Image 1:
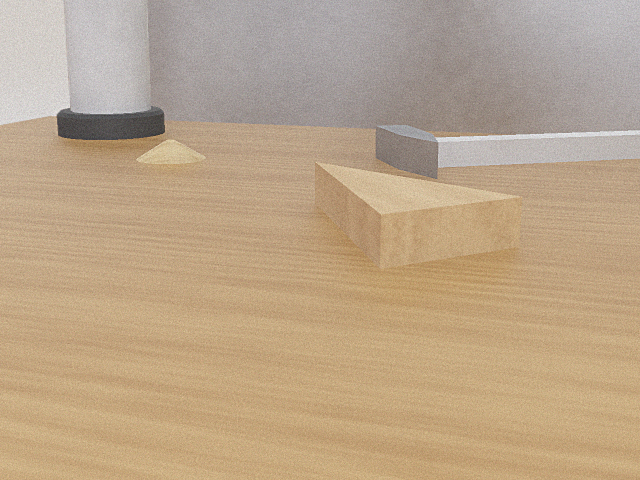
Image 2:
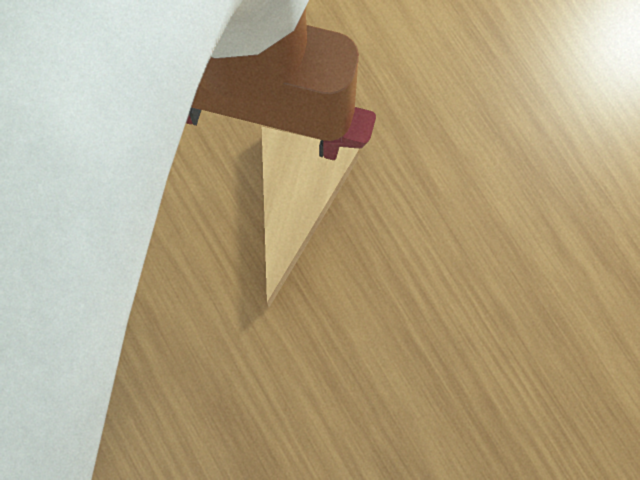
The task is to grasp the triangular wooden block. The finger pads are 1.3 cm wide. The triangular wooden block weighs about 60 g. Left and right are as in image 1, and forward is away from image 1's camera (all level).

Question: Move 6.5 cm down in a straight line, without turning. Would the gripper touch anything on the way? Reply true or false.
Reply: false
